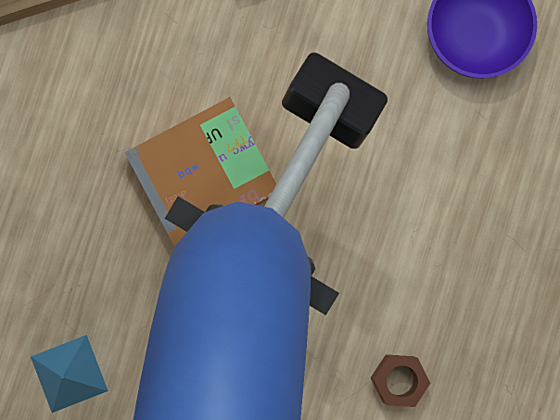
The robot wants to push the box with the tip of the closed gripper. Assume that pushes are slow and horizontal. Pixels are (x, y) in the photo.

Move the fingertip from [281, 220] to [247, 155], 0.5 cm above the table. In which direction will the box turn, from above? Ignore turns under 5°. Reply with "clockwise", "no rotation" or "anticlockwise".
anticlockwise
